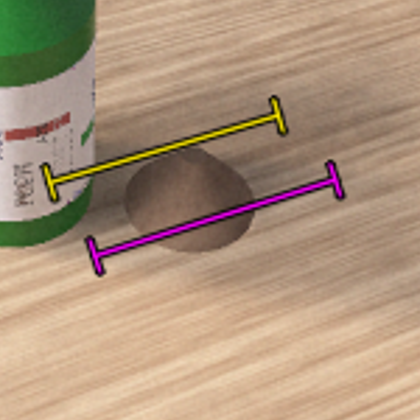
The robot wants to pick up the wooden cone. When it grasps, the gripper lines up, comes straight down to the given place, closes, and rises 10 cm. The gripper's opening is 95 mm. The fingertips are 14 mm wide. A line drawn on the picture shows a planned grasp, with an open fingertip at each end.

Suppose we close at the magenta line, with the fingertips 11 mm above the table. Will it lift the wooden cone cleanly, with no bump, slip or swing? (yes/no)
no
